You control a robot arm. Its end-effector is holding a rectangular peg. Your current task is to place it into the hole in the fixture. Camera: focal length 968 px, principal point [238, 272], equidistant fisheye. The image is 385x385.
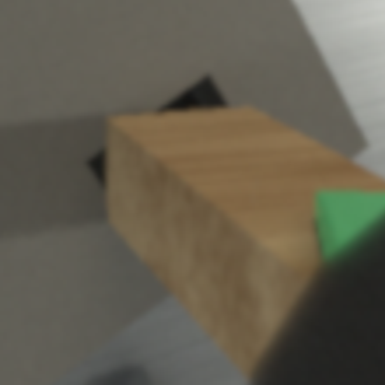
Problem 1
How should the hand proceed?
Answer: Roll the rectangular peg 32° counterclockwise, as seen from its back end. Then push it straight in.
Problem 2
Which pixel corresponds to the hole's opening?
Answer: [174, 157]
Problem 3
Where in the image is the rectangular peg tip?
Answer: [178, 161]
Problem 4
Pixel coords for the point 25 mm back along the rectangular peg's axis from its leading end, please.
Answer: [223, 196]
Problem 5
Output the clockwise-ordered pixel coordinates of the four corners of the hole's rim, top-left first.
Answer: [85, 161], [209, 73], [257, 154], [140, 240]
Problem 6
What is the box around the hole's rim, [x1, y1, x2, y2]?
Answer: [85, 73, 257, 240]
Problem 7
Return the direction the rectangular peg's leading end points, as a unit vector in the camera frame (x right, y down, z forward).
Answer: [-0.39, -0.36, 0.85]
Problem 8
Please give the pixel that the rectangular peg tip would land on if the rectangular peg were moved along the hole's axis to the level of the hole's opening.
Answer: [173, 158]
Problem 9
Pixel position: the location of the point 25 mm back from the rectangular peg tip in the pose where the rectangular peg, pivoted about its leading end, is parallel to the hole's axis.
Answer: [223, 196]
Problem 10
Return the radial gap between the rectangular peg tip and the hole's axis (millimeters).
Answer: 0.1
